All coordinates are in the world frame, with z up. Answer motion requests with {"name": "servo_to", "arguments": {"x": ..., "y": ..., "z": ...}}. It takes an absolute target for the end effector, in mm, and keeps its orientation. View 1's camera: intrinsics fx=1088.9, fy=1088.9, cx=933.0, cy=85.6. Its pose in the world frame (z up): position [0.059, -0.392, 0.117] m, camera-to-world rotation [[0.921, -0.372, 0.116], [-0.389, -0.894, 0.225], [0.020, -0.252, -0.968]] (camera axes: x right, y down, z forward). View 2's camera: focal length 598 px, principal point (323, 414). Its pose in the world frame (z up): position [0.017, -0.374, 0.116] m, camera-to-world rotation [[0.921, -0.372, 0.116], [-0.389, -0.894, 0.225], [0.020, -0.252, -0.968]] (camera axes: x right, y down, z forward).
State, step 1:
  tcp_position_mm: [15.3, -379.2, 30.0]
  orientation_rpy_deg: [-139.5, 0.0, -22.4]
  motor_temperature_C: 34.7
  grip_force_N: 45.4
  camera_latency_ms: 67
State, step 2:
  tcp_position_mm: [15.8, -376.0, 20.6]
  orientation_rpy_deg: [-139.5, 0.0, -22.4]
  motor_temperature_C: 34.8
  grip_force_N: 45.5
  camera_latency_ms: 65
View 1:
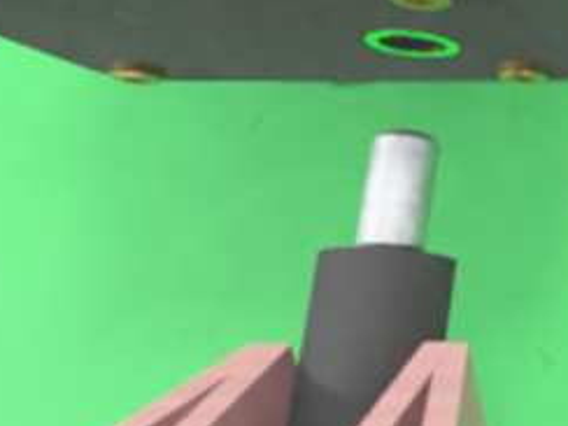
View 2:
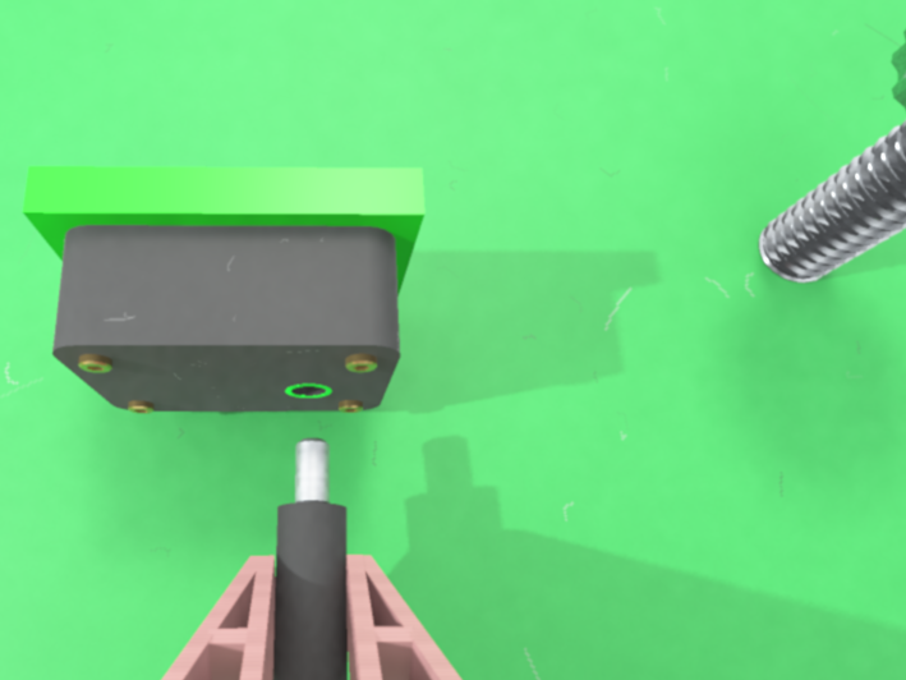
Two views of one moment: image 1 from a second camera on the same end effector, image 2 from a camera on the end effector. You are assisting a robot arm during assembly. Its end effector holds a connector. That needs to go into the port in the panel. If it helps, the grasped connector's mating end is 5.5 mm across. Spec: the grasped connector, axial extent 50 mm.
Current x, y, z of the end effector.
[15.8, -376.0, 20.6]
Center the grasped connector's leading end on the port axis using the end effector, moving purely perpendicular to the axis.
{"name": "servo_to", "arguments": {"x": 15.2, "y": -375.7, "z": 20.4}}
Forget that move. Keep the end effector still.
{"name": "servo_to", "arguments": {"x": 15.8, "y": -376.0, "z": 20.6}}
